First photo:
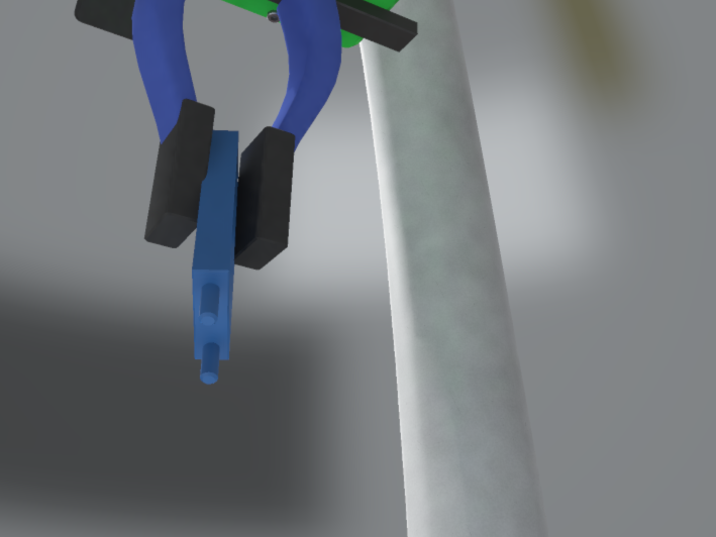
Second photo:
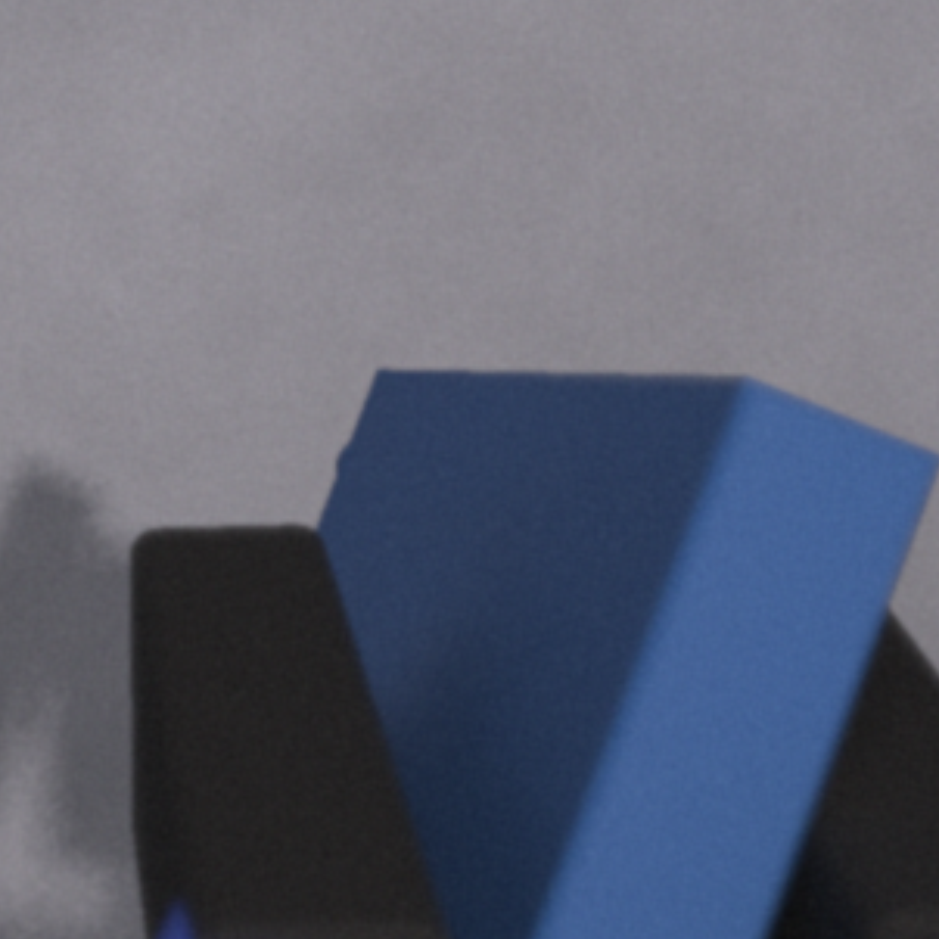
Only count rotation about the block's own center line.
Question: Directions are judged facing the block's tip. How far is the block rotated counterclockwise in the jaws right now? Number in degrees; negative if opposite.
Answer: +23
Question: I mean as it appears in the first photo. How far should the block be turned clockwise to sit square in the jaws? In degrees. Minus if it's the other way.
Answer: +23
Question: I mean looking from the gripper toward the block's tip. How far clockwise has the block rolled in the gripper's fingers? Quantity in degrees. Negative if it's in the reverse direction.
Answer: +23
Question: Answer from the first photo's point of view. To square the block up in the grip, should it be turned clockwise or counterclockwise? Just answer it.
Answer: Clockwise
